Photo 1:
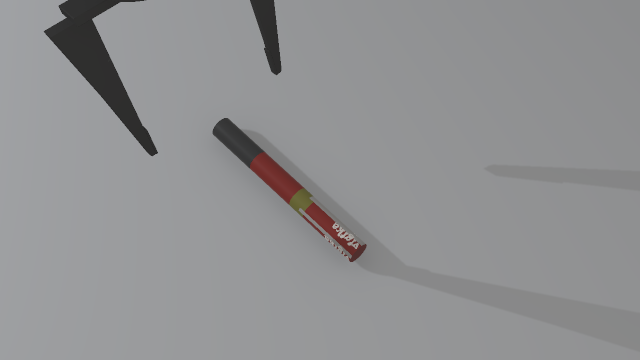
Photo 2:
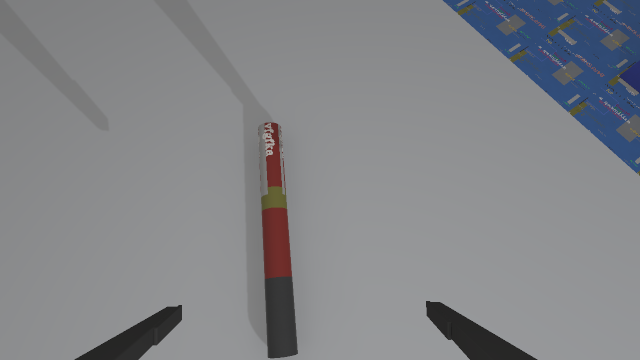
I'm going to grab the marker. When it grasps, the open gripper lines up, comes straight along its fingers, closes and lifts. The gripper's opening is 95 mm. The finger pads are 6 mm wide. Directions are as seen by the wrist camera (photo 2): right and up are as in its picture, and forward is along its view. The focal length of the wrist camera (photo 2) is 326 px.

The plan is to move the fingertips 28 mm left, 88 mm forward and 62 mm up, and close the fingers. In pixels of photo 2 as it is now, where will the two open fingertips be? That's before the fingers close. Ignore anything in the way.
[196, 163] and [340, 162]

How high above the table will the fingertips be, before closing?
8 mm

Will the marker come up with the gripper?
Yes
